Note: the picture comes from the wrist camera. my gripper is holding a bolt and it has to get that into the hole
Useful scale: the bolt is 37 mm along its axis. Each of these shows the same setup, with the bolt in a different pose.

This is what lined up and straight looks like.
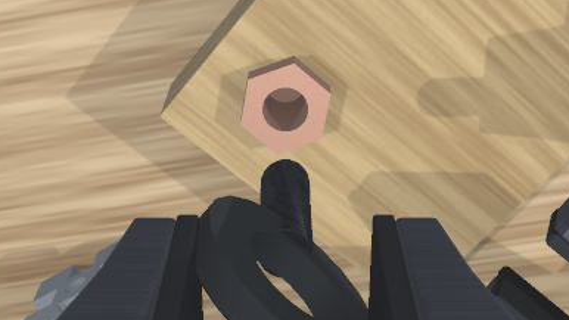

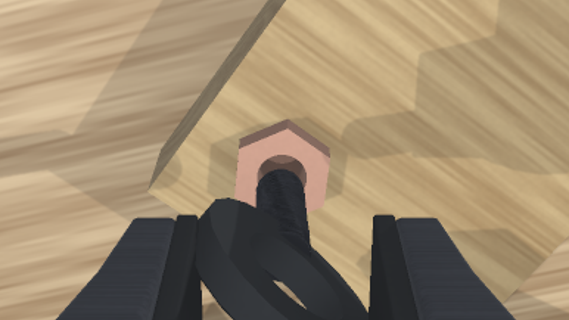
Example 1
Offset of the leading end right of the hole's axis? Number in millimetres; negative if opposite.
-0.2
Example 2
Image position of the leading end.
(280, 191)
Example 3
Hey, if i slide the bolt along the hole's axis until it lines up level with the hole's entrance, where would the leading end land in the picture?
(280, 156)
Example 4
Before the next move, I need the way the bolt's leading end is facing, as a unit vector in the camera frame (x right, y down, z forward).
[-0.02, -0.42, 0.91]

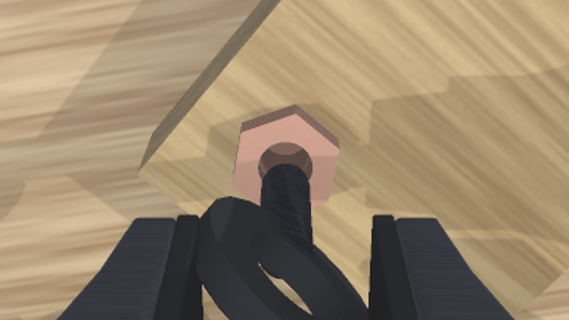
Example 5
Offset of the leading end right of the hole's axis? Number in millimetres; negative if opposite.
0.0
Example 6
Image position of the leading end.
(285, 185)
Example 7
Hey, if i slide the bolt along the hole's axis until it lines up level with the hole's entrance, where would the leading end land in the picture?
(285, 179)
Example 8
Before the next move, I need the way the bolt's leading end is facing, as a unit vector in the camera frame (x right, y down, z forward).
[0.00, -0.45, 0.89]

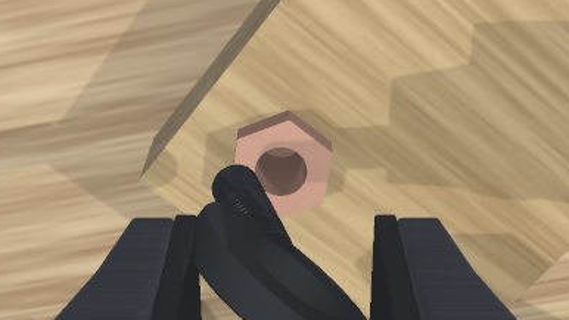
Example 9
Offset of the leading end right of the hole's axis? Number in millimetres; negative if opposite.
-5.6
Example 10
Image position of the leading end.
(235, 186)
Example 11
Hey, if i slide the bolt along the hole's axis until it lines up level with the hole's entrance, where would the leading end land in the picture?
(237, 165)
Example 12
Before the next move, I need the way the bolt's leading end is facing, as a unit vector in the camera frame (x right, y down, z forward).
[-0.22, -0.44, 0.87]

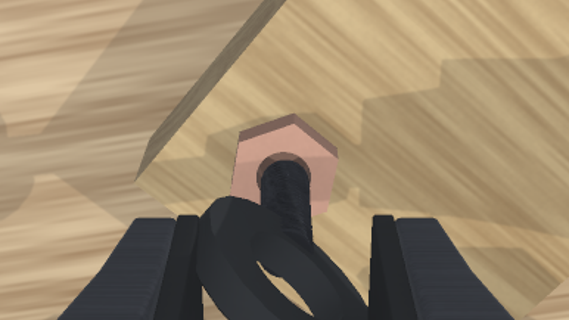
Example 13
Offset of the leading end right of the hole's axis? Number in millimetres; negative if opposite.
+0.2
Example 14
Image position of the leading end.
(285, 181)
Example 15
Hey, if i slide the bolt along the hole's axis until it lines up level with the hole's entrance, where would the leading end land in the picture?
(285, 180)
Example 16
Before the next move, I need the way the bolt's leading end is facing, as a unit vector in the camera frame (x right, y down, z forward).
[0.00, -0.46, 0.89]

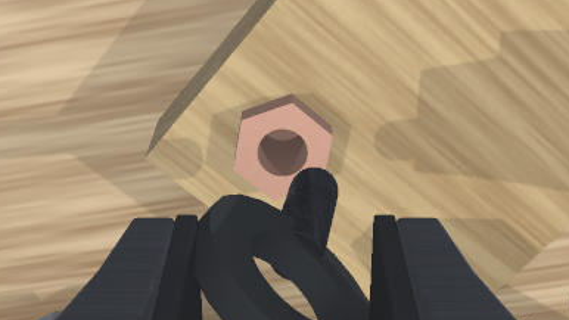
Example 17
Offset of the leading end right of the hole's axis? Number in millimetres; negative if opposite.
+3.9
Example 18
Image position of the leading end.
(314, 189)
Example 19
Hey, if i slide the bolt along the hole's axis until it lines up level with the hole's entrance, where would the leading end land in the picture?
(312, 153)
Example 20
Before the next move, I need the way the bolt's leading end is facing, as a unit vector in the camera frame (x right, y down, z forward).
[0.13, -0.43, 0.89]

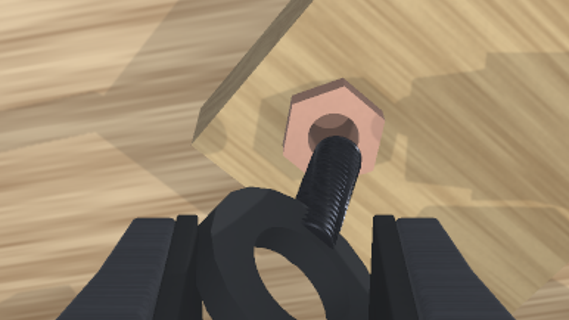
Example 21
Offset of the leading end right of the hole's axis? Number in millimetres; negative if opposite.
+0.3
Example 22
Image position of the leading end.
(338, 156)
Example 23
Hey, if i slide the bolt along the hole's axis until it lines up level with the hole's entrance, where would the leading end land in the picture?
(334, 126)
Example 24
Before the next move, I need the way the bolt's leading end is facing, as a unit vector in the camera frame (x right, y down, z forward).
[0.21, -0.57, 0.80]

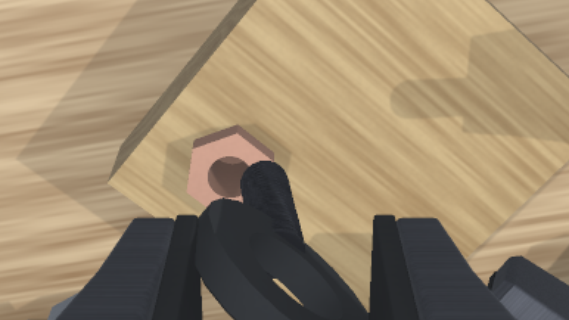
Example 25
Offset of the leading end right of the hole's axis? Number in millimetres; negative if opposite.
+4.6
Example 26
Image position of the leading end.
(264, 182)
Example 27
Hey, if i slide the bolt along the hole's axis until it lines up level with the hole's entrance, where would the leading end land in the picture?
(263, 114)
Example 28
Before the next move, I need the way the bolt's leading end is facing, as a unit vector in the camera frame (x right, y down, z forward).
[-0.09, -0.46, 0.88]
